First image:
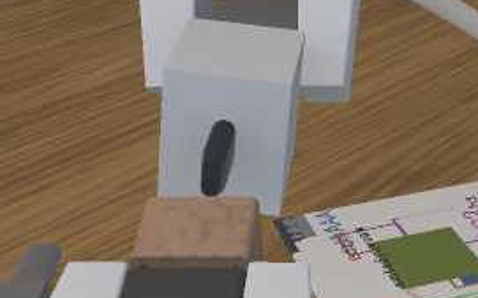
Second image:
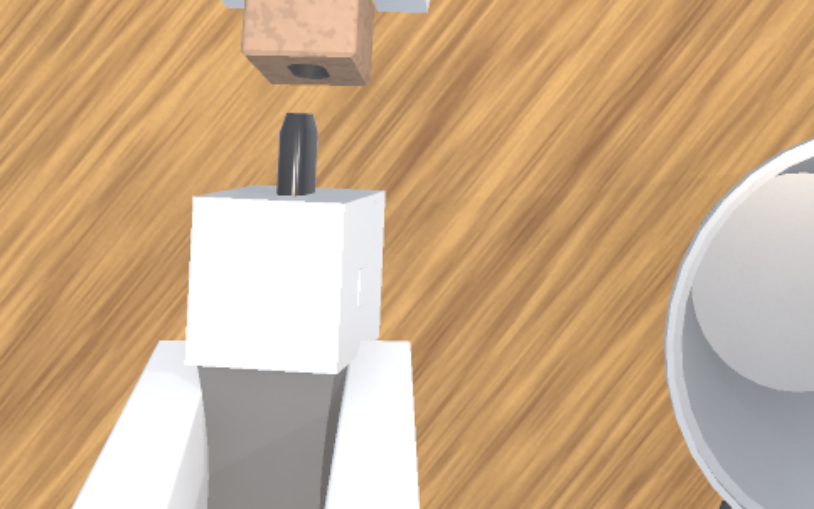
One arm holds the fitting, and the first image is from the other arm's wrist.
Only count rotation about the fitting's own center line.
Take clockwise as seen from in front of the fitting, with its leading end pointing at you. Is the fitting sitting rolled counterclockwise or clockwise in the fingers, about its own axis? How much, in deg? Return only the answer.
clockwise, 7°

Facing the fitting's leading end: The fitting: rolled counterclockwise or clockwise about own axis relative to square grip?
clockwise
